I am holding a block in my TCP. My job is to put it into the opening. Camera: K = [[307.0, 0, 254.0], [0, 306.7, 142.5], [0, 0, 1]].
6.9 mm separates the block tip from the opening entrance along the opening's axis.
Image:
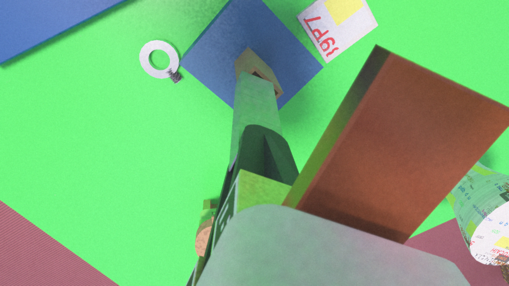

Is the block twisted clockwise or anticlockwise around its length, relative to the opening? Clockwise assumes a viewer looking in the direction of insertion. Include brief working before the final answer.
Across its tip, its midline runs from (239, 78) to (268, 89)
Matched to the opening, that would run from (242, 73) to (265, 94)
So it's rolled about 22° anticlockwise
Answer: anticlockwise
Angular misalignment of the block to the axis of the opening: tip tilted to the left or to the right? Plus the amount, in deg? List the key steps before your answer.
Tip at (254, 84)
50 mm back along its center line: (256, 122)
If it were straight, that would be at (263, 116)
The difference has a component of 8.8 px to the left
At about 2.04 px/mm, that's 8.8 / 2.04 = 4.3 mm
Its tail end leans asin(4.3 / 50) = 5° that way, so its tip points to the right
Answer: 5° right
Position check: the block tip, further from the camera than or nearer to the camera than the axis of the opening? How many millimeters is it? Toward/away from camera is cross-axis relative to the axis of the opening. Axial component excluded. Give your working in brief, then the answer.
Tip at (254, 84), opening at (260, 88)
Gap along the axis ≈ 6.9 mm
Pushed straight in, it lands at (253, 80)
Its miss has a component of 9.8 px nearer to the camera
Scale that way ≈ 1.47 px/mm
Offset = 9.8 / 1.47 = 6.7 mm
Answer: 6.7 mm nearer
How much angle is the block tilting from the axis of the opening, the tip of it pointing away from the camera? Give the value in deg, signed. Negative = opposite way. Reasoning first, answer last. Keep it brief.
If it were straight, the block would be seen about 19° from end-on
It's seen about 22° from end-on
Its tail end leans 22 - 19 = 3° further from the camera, so its tip points nearer to the camera
Answer: -3
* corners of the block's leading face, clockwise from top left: (242, 71), (271, 83), (265, 96), (236, 85)
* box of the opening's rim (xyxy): [242, 70, 278, 105]
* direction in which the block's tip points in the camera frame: [-0.02, -0.54, 0.84]
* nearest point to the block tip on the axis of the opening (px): (261, 92)
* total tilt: 5°
